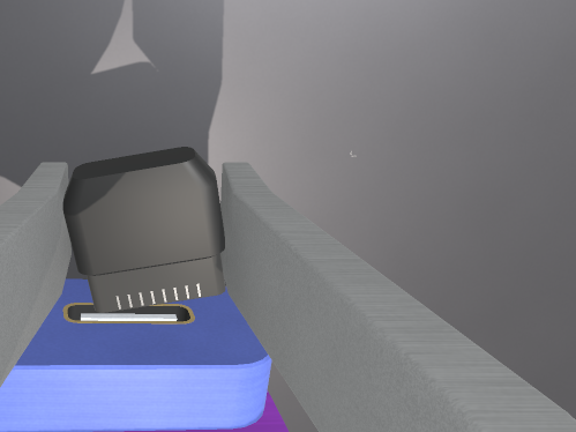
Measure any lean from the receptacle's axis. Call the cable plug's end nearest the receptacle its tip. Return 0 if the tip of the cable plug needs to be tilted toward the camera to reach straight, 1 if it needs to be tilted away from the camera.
0

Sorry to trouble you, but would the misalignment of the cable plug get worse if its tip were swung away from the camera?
Yes

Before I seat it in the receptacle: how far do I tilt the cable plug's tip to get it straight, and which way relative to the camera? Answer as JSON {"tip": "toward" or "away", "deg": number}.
{"tip": "toward", "deg": 7}

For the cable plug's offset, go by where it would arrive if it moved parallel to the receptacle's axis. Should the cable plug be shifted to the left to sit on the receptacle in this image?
Yes

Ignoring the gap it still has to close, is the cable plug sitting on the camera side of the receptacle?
Yes

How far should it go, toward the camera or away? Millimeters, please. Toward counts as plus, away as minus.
-11.3 mm

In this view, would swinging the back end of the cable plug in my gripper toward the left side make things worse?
Yes

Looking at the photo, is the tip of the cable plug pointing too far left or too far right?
It's pointing too far right.

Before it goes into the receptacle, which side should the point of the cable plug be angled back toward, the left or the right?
It should be angled back toward the left.

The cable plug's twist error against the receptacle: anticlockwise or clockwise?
The twist error is clockwise.
